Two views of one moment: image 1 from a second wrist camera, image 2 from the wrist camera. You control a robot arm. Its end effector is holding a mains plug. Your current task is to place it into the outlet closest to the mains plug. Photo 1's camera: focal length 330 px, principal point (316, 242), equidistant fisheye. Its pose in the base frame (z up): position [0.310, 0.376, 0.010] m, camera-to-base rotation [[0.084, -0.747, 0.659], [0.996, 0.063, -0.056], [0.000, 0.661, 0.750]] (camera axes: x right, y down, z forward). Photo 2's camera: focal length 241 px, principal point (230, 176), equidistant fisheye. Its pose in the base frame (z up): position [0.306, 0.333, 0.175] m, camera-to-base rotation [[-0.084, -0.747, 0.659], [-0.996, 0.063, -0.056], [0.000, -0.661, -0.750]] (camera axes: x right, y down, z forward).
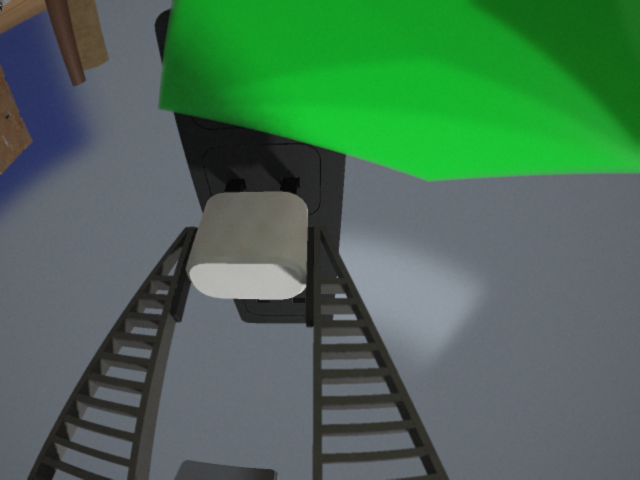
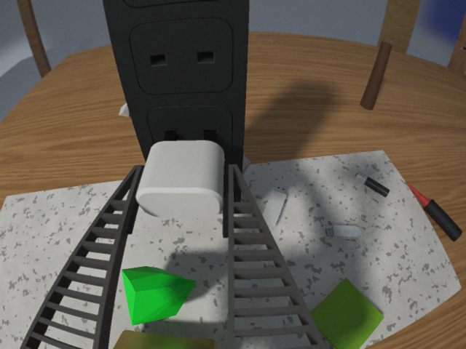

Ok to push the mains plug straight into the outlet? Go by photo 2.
Yes. It's lined up and straight, so push it straight in.

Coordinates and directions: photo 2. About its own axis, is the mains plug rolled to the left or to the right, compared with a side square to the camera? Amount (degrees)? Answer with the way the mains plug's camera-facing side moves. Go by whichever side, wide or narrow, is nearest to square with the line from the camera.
Left, 15°
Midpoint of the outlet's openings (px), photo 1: (262, 183)
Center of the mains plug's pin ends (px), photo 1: (262, 183)
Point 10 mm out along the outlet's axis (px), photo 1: (260, 199)
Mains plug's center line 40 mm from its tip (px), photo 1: (248, 262)
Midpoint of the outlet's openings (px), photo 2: (190, 134)
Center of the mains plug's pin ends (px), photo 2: (191, 134)
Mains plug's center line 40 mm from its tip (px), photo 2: (180, 191)
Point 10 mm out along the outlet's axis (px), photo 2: (188, 146)
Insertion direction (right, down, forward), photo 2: [0.01, -0.75, 0.66]
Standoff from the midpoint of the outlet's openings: 0 mm
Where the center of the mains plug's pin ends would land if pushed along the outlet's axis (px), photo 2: (191, 134)
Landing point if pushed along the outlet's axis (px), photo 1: (262, 183)

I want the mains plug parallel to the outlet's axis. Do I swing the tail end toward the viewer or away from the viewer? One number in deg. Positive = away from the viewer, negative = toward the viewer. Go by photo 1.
0
